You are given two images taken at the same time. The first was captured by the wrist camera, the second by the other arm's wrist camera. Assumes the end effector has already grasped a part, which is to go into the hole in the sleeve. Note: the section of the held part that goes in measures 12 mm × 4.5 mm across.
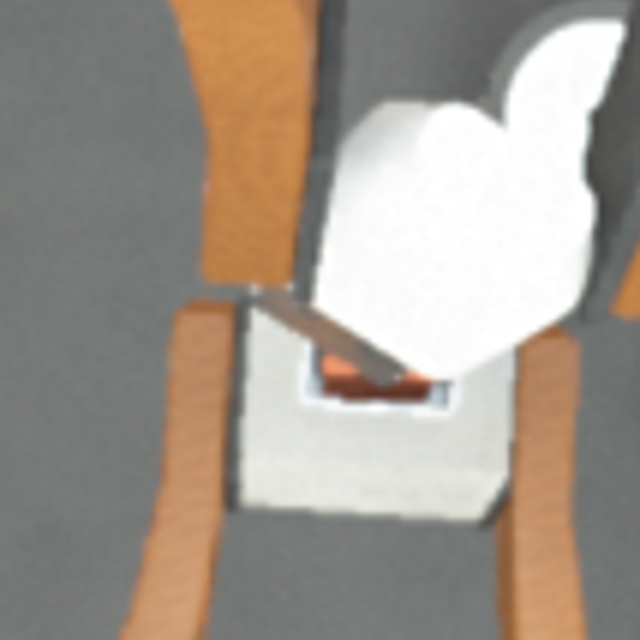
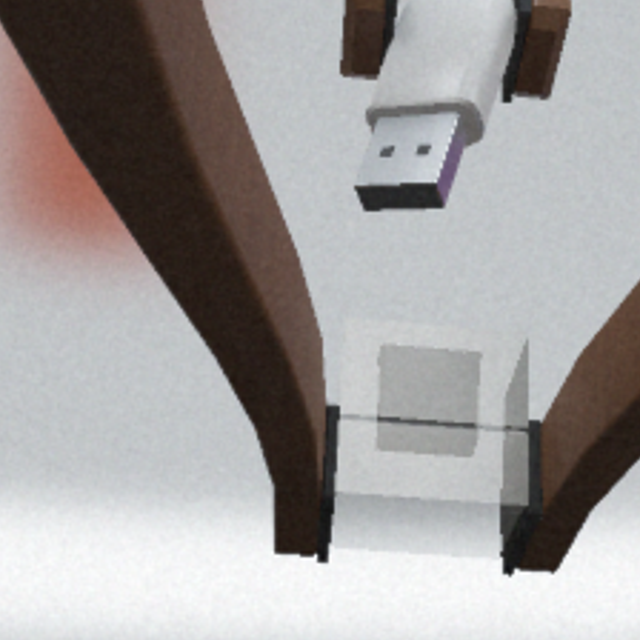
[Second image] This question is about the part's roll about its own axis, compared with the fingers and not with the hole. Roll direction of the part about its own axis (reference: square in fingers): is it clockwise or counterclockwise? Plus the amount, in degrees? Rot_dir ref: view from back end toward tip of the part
clockwise, 24°
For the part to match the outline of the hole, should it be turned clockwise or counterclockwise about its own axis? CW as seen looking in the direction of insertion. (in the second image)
counterclockwise
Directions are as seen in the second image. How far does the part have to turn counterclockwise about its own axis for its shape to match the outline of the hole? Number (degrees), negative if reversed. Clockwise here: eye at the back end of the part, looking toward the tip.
+25
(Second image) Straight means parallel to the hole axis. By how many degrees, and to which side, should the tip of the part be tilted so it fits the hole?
14° to the right
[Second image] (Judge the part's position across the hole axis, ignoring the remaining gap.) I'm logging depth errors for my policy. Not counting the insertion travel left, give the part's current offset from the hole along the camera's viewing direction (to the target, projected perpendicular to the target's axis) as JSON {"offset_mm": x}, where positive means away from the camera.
{"offset_mm": -2.1}
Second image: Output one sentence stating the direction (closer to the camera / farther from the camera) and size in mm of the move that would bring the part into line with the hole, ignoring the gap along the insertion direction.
Move it 2.1 mm farther from the camera.
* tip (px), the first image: [330, 322]
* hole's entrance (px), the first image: [380, 376]
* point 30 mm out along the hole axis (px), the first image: [405, 278]
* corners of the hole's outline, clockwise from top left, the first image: [308, 342], [454, 352], [451, 410], [304, 400]
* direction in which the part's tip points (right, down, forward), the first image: [-0.27, 0.08, 0.96]
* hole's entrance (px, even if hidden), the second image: [429, 360]
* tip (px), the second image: [398, 198]
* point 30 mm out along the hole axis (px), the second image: [435, 167]
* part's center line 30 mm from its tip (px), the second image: [457, 26]
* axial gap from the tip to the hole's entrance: 22.9 mm
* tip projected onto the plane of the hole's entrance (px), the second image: [392, 350]
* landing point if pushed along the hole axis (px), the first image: [320, 392]
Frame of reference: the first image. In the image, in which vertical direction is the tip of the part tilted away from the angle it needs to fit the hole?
Up
